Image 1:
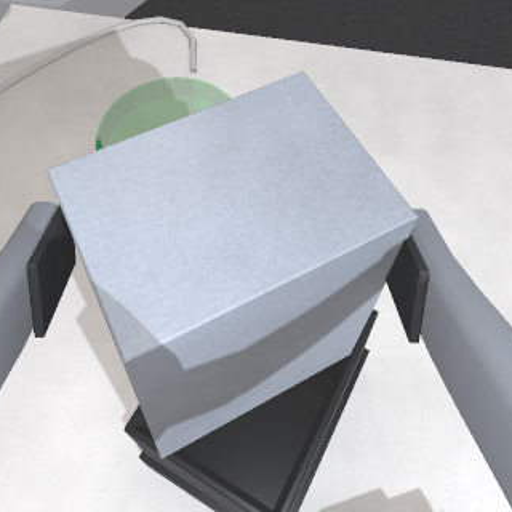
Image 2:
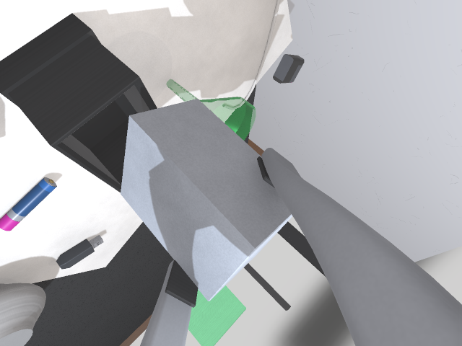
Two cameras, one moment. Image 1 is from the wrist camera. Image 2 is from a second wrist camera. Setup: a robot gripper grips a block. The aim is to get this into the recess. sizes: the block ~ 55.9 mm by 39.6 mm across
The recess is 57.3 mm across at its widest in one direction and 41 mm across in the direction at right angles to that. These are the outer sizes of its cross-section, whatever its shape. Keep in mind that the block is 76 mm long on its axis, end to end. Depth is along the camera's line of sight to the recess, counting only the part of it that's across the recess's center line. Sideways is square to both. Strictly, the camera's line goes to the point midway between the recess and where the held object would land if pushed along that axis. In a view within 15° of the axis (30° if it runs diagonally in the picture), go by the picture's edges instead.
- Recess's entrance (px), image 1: x=256, y=367
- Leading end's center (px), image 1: x=226, y=337
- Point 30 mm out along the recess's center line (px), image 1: x=255, y=334
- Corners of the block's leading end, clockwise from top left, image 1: x=105, y=319, x=278, y=238, x=350, y=354, x=161, y=459
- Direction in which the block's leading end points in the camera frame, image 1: [-0.02, 0.61, 0.79]
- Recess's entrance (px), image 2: x=129, y=145
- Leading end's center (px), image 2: x=157, y=147
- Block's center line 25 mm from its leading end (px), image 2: x=186, y=178
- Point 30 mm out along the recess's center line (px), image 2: x=163, y=179
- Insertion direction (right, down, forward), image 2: [-0.70, -0.62, 0.34]
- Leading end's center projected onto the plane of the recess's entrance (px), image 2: x=143, y=134
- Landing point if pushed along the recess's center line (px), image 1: x=228, y=350

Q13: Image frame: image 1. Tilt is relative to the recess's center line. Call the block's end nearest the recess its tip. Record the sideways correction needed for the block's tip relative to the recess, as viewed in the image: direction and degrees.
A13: Right, 4°

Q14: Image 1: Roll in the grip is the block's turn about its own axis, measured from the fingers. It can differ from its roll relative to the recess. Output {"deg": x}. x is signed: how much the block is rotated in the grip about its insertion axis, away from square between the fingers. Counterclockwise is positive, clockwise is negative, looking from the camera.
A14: {"deg": 28}

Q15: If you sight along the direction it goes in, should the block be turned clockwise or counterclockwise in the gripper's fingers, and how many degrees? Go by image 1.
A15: Clockwise, 28 degrees

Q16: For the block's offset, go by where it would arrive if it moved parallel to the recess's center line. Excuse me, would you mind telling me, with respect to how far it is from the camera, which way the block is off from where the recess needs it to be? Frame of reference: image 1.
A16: Too far from the camera

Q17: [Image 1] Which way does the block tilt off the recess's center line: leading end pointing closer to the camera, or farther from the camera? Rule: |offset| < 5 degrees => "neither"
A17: neither

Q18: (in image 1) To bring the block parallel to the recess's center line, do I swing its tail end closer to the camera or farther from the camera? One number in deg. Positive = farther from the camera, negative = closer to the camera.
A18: -1

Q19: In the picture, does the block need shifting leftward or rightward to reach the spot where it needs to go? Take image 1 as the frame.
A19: It needs shifting rightward.

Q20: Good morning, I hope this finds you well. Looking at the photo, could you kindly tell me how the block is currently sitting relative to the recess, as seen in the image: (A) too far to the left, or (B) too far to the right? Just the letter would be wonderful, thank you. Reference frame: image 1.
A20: A

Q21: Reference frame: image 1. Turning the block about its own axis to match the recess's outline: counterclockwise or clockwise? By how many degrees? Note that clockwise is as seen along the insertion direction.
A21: 33 degrees counterclockwise
